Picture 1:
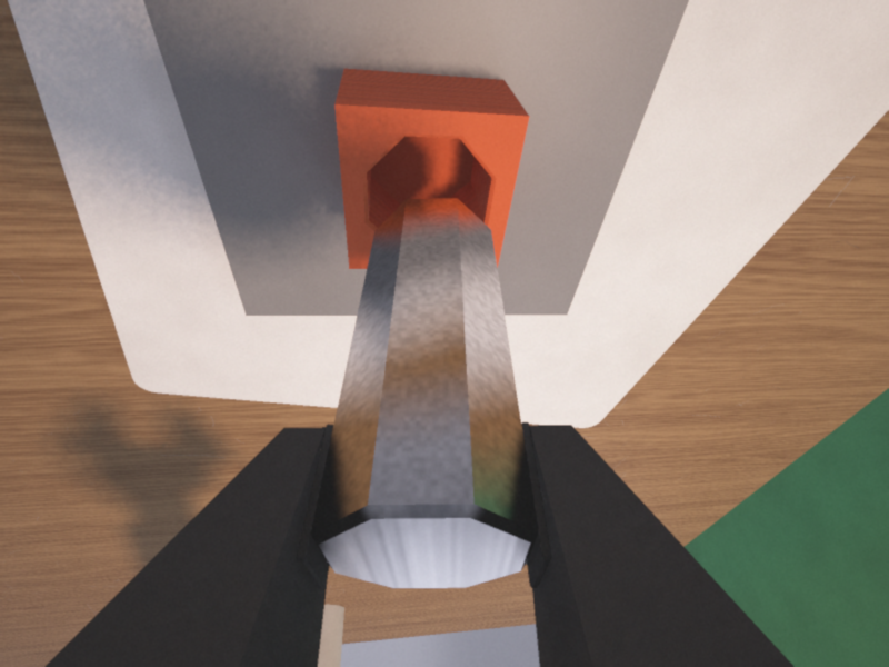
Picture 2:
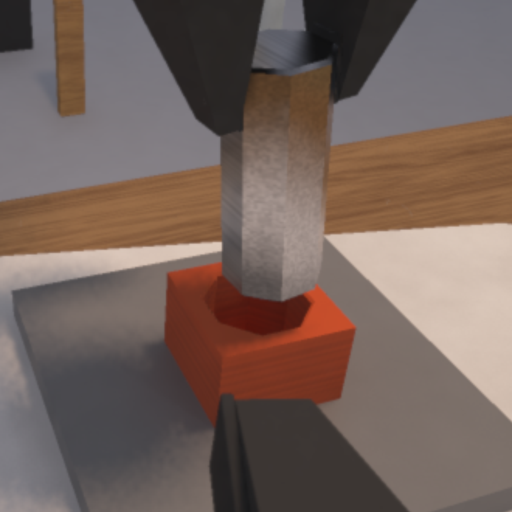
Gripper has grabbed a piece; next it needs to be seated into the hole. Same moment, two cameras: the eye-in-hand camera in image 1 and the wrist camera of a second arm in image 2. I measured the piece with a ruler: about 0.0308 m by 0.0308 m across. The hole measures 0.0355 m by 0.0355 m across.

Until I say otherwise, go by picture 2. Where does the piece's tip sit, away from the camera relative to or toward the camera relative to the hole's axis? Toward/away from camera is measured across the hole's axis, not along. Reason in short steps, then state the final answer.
Picture 2: tip at [271, 272], hole at [257, 298]
Picture 1: tip at [433, 248], hole at [429, 201]
Let g be the gap along the axis, d the offset away from picture 2's camera, and s the offset to the right in picture 2
s ≈ 3.6 mm
In picture 2 it looks 9.3 mm out along the axis: 0.8 g + 0.6 d = 9.3
In picture 1 it looks 12.6 mm out along the axis: 0.47 g - 0.65 d + 0.6 s = 12.6
Solving: g = 15.3 mm, d = -5.0 mm
=> Toward

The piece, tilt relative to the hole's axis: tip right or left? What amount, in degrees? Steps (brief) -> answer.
Tip at [271, 272]
50 mm back along its center line: [275, 141]
If it were straight, that would be at [289, 138]
The difference has a component of 13.6 px left
At about 3.38 px/mm, that's 13.6 / 3.38 = 4.0 mm
Its tail end leans asin(4.0 / 50) = 5° that way, so its tip points right
=> Right, 5°

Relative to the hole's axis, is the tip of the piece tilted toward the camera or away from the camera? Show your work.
If it were straight, the piece would be seen about 55° from end-on
It's seen about 52° from end-on
Its tail end leans 55 - 52 = 3° toward the camera, so its tip points away from the camera
=> Away
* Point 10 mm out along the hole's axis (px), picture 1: [431, 218]
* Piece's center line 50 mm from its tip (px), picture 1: [430, 393]
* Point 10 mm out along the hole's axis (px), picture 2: [260, 275]
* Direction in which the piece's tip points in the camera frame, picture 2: [0.09, 0.82, 0.56]
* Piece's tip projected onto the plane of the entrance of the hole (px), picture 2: [266, 308]
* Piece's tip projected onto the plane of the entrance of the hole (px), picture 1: [429, 219]
